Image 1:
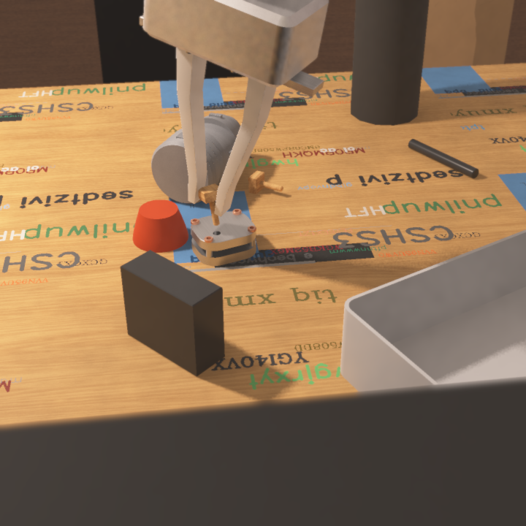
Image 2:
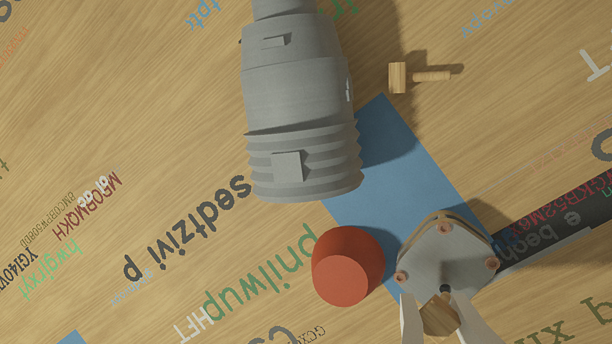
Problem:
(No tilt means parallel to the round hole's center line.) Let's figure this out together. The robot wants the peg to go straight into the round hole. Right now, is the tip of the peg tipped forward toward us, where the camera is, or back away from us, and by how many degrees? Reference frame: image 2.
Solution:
Back away from us, 5.0 degrees.

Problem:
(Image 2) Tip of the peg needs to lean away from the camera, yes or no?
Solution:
No

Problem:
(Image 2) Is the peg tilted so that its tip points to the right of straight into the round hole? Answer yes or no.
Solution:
yes

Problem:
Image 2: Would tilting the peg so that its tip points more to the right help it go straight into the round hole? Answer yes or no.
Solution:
no
